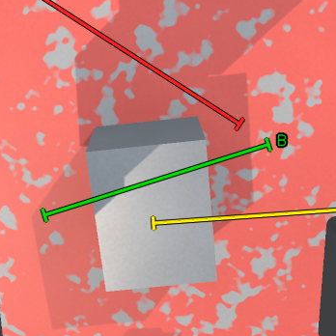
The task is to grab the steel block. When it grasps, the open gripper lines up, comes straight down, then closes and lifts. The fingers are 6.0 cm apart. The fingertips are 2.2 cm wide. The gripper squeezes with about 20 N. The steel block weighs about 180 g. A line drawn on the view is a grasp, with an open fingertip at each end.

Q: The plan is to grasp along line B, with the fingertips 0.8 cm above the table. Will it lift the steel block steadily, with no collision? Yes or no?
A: Yes
